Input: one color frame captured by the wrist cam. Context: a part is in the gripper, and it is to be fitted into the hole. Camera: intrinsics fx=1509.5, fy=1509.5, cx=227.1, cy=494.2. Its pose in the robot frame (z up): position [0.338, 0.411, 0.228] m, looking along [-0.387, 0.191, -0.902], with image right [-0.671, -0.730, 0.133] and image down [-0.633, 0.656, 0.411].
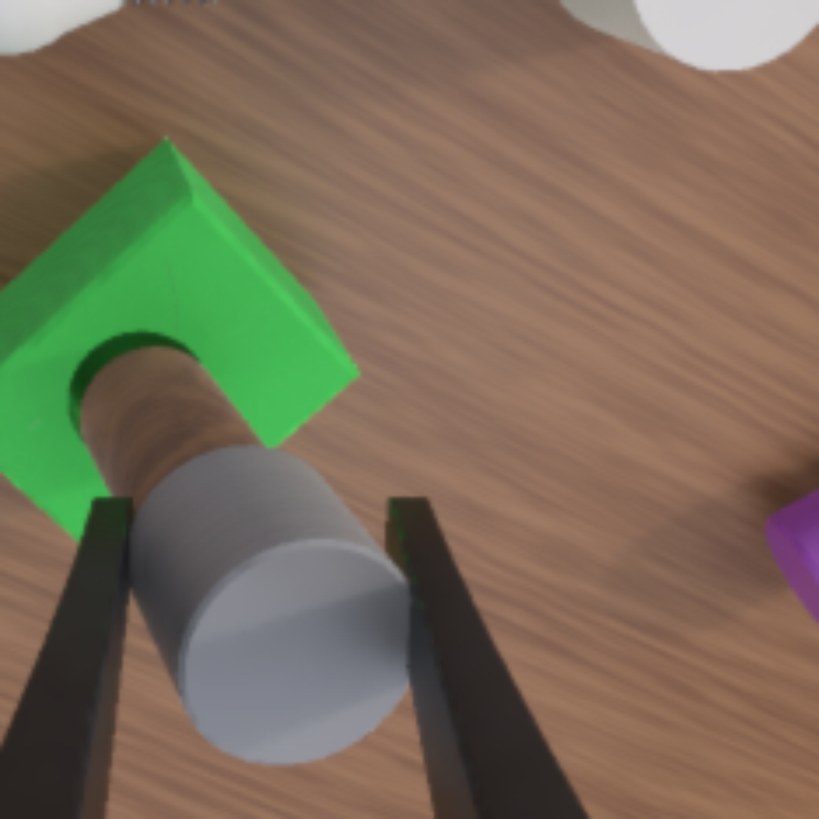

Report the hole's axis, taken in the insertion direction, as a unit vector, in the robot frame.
[0.00, 0.00, -1.00]

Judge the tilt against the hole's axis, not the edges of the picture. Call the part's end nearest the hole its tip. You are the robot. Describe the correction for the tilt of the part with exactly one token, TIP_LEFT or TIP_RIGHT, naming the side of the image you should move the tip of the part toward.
TIP_RIGHT

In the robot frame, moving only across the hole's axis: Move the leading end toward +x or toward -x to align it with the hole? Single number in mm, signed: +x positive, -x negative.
0.6

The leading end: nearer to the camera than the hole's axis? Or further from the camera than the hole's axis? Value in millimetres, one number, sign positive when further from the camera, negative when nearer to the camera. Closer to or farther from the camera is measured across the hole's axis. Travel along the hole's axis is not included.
0.2

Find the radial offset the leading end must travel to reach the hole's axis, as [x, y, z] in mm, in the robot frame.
[0.6, 0.6, 0.0]

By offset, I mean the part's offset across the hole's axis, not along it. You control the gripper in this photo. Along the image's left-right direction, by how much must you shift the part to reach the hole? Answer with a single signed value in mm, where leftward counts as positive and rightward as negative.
+0.9 mm
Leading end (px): (151, 415)
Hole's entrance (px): (139, 400)
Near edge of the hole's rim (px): (124, 333)
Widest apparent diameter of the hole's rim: 144 px
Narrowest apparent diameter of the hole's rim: 134 px
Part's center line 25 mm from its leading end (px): (204, 500)
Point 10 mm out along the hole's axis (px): (146, 430)
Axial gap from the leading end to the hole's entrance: 5.2 mm
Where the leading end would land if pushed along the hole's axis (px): (147, 400)
